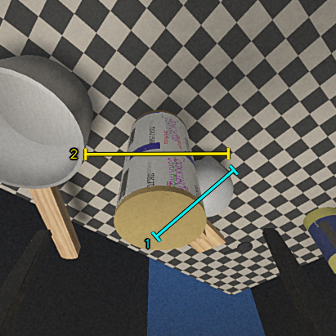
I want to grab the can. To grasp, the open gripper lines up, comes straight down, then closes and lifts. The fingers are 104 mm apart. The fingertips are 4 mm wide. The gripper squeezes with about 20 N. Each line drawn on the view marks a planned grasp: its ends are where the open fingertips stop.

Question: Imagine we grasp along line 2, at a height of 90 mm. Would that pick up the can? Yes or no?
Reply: No
